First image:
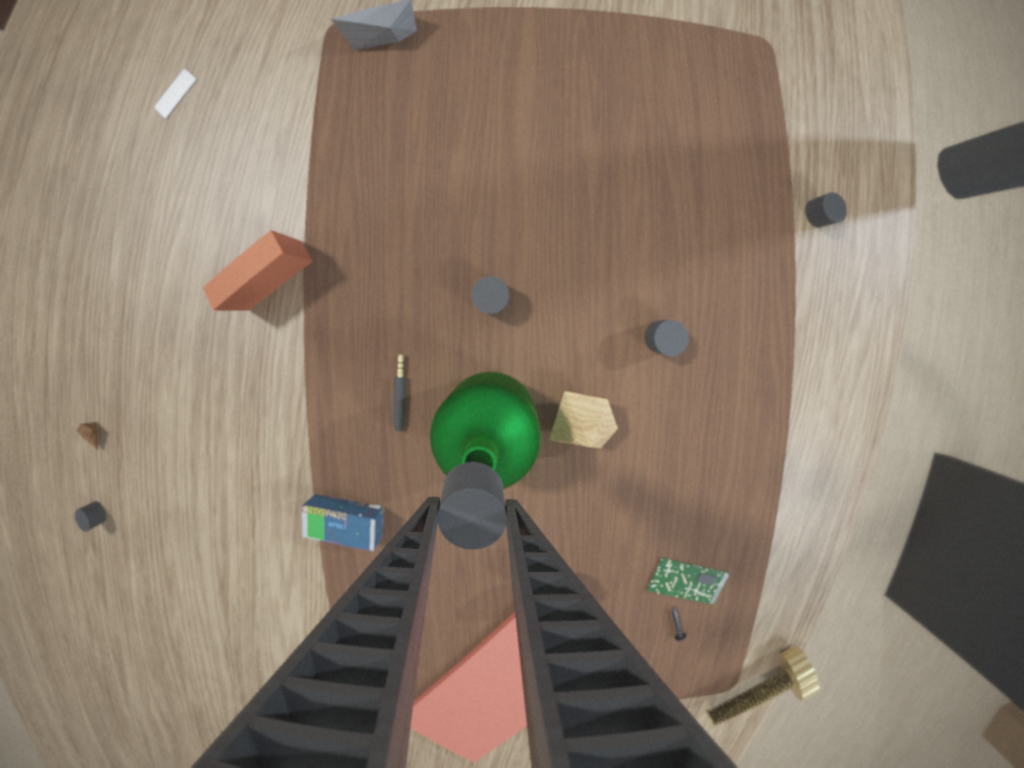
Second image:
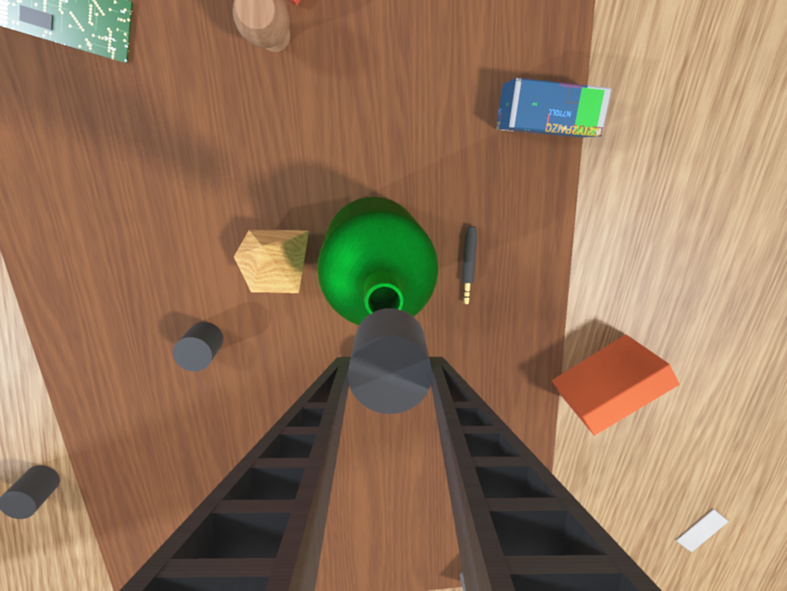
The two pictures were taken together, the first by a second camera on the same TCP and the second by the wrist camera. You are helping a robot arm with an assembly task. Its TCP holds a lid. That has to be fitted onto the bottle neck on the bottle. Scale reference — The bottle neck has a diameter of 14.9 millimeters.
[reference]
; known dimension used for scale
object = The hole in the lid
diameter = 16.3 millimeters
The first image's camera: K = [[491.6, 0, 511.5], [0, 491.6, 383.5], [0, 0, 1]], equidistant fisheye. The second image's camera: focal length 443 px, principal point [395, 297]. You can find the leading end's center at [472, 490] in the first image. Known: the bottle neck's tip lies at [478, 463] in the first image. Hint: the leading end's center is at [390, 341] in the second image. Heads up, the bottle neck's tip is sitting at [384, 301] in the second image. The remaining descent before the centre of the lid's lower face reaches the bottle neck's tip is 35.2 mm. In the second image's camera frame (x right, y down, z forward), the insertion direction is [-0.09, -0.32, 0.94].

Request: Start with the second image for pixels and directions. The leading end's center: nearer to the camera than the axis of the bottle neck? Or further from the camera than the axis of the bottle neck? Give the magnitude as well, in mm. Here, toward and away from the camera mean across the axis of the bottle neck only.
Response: 0.5 mm further

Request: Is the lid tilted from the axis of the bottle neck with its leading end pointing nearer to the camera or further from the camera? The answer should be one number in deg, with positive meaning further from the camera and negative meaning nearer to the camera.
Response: +4
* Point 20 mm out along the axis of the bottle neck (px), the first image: [475, 478]

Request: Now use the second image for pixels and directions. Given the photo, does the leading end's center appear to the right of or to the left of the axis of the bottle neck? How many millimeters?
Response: 0.5 mm left
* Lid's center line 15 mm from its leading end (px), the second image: [390, 361]
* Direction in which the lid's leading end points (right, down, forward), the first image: [-0.06, -0.18, 0.98]
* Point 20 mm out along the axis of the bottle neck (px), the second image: [387, 321]
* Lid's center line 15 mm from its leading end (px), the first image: [472, 508]
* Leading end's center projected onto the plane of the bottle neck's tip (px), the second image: [383, 303]

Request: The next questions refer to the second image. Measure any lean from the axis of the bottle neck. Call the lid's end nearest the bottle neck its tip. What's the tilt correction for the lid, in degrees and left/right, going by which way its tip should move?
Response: 4° left

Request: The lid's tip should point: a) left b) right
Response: a
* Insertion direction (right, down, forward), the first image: [0.01, -0.13, 0.99]
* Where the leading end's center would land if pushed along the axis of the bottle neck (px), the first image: [479, 462]
